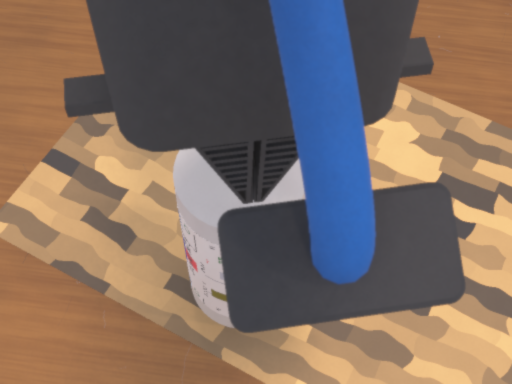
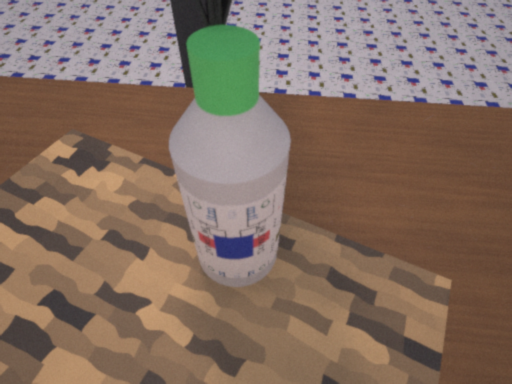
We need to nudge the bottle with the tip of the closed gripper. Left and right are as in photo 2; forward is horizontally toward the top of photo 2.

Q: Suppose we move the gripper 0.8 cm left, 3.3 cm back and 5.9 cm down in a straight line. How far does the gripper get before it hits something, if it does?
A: About 2.2 cm
